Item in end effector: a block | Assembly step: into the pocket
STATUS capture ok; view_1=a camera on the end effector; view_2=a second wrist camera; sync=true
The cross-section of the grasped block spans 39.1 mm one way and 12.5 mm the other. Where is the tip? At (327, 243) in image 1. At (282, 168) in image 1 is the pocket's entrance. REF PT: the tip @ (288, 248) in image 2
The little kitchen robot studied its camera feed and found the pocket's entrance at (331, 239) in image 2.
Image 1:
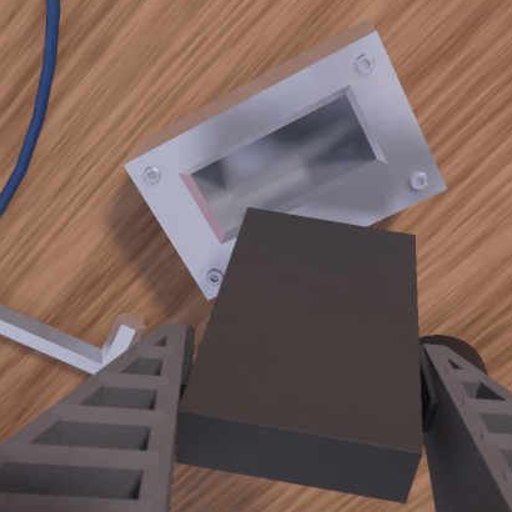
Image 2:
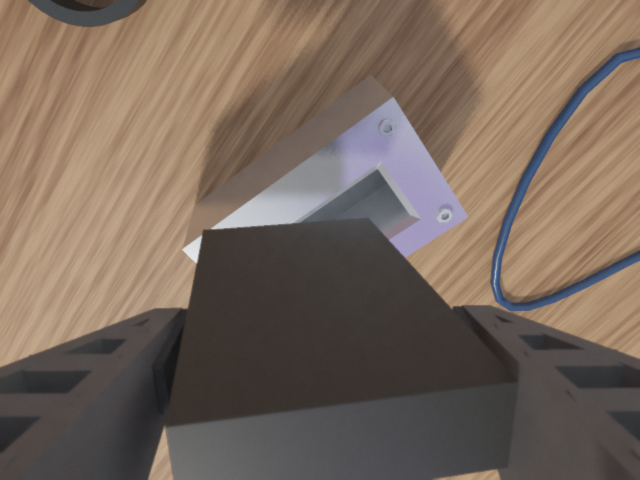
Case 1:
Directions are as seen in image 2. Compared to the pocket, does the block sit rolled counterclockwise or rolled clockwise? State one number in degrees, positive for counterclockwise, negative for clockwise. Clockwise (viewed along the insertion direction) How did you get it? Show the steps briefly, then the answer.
Across its tip, its midline runs from (205, 255) to (368, 241)
Matched to the pocket, that would run from (225, 297) to (353, 198)
So it's rolled about 35° clockwise
Answer: -35
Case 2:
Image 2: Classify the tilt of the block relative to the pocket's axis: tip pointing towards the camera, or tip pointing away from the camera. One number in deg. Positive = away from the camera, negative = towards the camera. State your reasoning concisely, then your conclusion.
If it were straight, the block would be seen about 30° from end-on
It's seen about 21° from end-on
Its back end leans 30 - 21 = 9° towards the camera, so its tip points away from the camera
Answer: 9
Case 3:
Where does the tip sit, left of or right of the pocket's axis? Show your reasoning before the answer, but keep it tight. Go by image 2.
Tip at (288, 248), pocket at (331, 239)
Gap along the axis ≈ 21.4 mm
Pushed straight in, it lands at (285, 209)
Its miss has a component of 39.9 px left
Scale that way ≈ 3.52 px/mm
Offset = 39.9 / 3.52 = 11.3 mm
Answer: Left
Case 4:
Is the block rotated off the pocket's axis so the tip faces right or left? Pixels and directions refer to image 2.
Left
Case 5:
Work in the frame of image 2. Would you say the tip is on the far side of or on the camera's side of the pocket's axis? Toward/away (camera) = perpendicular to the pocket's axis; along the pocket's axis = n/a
Camera's side
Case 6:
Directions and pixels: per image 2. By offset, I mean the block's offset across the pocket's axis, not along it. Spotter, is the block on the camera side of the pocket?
Yes
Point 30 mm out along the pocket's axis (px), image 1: (276, 207)
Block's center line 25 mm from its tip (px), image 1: (317, 305)
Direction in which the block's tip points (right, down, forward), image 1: [0.12, -0.57, 0.81]
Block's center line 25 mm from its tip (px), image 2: (302, 292)
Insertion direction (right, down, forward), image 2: [-0.11, -0.48, 0.87]
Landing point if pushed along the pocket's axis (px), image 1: (326, 212)
